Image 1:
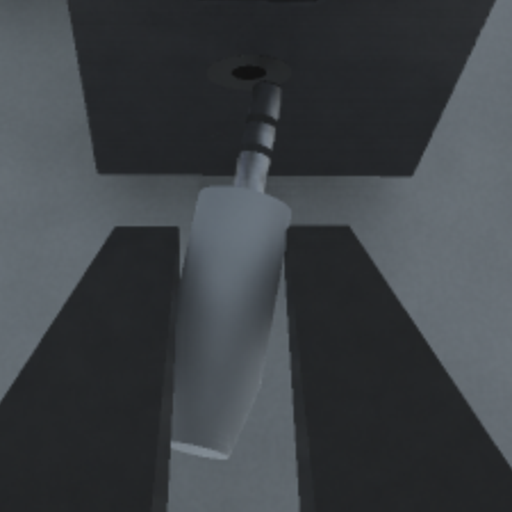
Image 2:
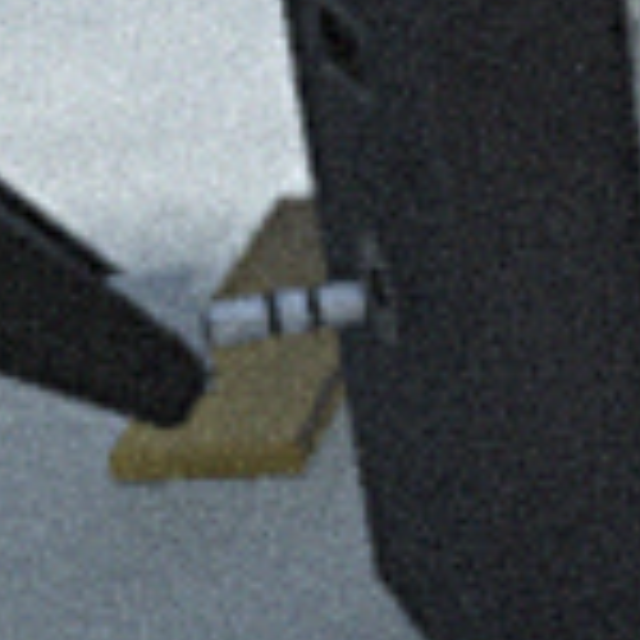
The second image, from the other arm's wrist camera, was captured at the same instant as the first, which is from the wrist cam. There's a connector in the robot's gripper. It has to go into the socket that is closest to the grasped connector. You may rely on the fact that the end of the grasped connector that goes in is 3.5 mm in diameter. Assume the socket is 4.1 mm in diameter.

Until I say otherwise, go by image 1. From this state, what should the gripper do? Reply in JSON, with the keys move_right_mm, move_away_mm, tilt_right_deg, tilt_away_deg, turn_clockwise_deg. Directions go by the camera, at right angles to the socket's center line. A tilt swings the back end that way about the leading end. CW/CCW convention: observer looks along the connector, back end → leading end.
{"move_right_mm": -2.3, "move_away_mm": 0.0, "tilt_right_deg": 12, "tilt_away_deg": 0, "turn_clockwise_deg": 0}

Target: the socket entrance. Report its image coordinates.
[249, 72]

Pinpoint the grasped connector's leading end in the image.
[268, 85]

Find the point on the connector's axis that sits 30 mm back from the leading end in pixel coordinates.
[214, 356]

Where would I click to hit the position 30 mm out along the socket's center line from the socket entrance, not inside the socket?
[252, 346]

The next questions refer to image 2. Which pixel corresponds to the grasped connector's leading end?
[368, 299]

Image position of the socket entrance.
[379, 288]

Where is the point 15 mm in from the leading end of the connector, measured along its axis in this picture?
[192, 327]

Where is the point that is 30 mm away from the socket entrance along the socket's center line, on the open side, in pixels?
[34, 366]

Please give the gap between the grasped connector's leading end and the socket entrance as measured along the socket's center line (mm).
2 mm

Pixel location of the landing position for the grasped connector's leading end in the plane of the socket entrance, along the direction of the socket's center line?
[386, 295]

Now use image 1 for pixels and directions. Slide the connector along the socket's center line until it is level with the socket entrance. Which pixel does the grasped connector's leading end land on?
[268, 72]
